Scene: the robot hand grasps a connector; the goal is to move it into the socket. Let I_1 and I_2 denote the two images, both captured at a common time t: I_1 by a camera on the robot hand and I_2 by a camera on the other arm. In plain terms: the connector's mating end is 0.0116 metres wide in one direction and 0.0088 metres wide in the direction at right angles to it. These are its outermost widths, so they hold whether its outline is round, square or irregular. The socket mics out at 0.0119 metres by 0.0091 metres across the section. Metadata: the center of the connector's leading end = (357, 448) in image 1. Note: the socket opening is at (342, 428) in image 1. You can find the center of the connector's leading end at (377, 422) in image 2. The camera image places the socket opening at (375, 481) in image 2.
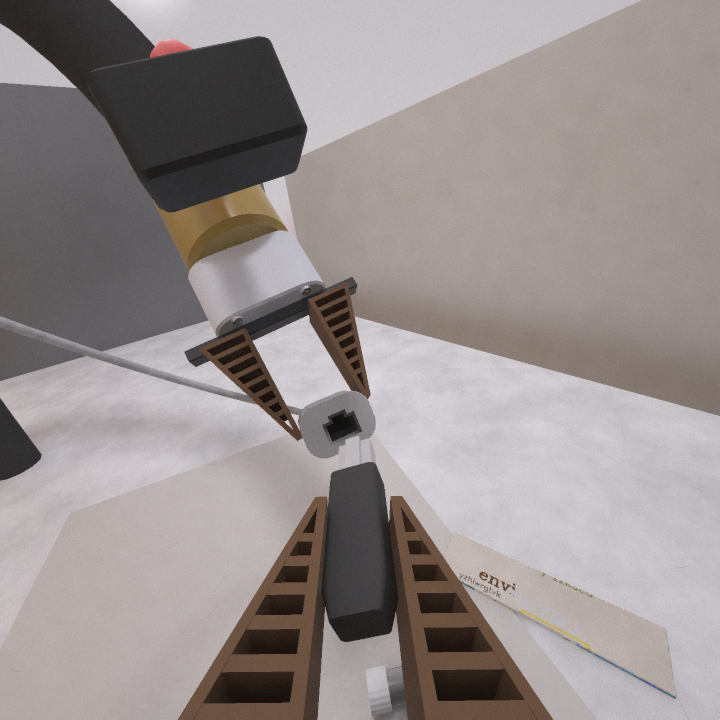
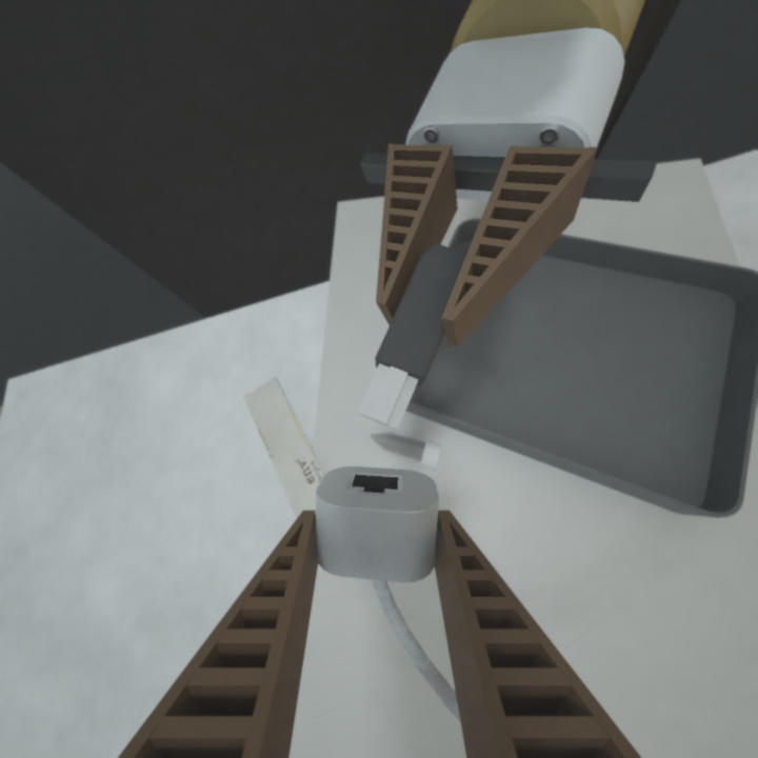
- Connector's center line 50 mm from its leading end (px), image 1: (360, 600)
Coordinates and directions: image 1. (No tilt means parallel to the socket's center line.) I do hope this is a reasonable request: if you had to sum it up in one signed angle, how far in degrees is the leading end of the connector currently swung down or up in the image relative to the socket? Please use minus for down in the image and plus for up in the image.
+28°
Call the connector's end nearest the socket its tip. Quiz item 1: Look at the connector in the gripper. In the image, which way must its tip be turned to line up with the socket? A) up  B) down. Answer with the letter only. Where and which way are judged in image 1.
B
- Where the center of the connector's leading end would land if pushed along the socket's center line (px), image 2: (375, 471)
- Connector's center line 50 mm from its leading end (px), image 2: (443, 270)
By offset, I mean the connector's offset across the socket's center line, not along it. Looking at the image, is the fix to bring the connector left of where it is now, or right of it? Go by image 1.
The fix is to bring it left.
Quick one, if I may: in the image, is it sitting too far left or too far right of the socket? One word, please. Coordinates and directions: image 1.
right
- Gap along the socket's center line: 14.6 mm
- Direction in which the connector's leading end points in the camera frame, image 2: [-0.40, 0.90, -0.17]
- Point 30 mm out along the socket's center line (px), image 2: (378, 370)
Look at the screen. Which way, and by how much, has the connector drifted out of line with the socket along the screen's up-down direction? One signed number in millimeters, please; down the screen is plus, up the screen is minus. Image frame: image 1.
+5.7 mm
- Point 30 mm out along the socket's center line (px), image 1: (359, 440)
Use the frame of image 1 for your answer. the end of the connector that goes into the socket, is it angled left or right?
right
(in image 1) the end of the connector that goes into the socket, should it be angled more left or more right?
left
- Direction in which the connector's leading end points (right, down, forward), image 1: [0.00, -0.39, 0.92]
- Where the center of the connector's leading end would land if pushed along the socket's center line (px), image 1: (349, 441)
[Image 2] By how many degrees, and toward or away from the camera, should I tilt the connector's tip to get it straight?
21 degrees, away from the camera.
